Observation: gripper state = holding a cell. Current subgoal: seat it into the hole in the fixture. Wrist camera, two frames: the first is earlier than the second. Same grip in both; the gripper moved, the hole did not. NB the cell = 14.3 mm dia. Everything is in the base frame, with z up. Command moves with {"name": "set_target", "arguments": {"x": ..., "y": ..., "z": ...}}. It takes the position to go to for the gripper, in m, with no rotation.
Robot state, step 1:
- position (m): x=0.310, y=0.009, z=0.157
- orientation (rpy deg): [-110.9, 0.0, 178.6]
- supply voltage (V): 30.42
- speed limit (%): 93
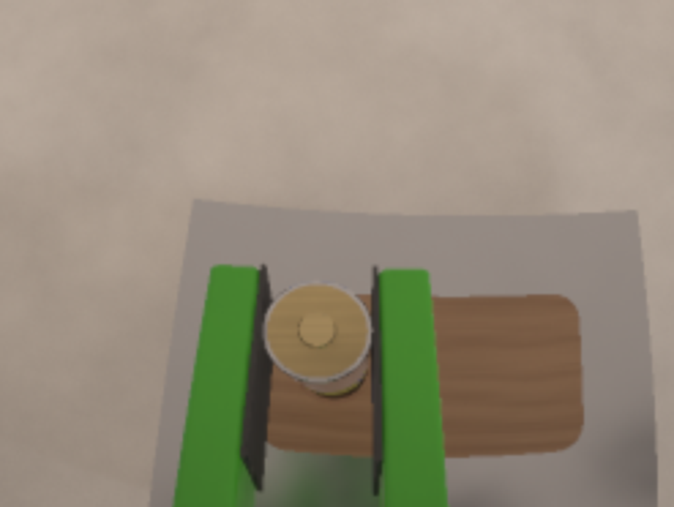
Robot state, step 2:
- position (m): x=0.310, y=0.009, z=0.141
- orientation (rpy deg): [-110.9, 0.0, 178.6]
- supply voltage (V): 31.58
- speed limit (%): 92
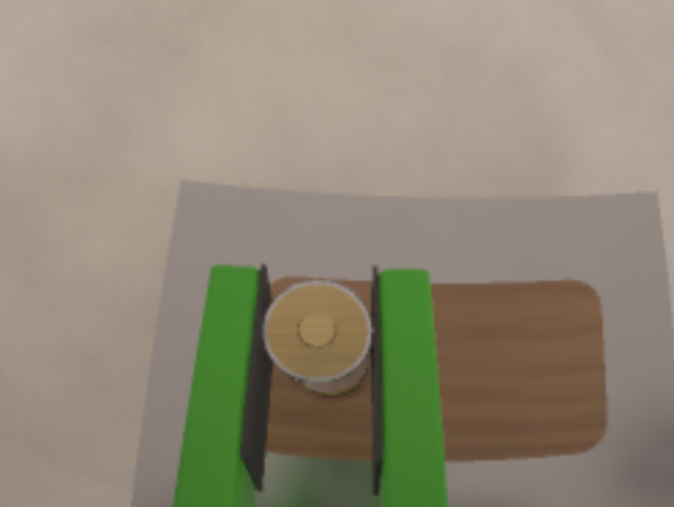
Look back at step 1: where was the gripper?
x=0.310, y=0.009, z=0.157
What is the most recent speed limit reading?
92%
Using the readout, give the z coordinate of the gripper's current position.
0.141 m
